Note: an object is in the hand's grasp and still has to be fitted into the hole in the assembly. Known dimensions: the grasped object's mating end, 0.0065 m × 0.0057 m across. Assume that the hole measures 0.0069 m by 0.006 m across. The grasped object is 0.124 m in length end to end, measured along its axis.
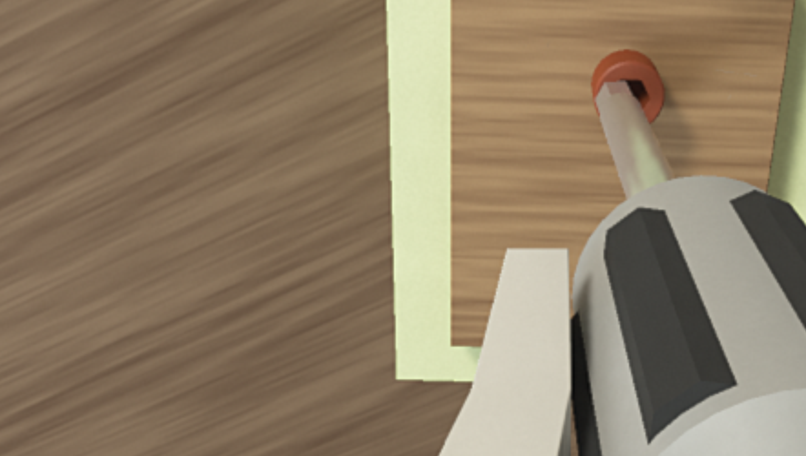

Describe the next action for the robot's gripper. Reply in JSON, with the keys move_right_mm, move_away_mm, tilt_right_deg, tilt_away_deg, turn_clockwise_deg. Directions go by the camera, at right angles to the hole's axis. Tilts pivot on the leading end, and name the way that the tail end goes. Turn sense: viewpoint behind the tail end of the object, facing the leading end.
{"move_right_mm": 2.3, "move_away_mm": 0.9, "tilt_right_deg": -2, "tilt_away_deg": 1, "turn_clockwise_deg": 3}
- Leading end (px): (614, 98)
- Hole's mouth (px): (629, 97)
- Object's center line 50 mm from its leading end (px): (654, 196)
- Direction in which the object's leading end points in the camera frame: [-0.03, -0.45, 0.89]
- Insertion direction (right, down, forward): [0.00, -0.47, 0.88]
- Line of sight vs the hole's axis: 15.6°
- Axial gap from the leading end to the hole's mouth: 0.7 mm
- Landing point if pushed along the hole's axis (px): (614, 97)
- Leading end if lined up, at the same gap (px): (630, 98)
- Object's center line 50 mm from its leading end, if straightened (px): (644, 205)
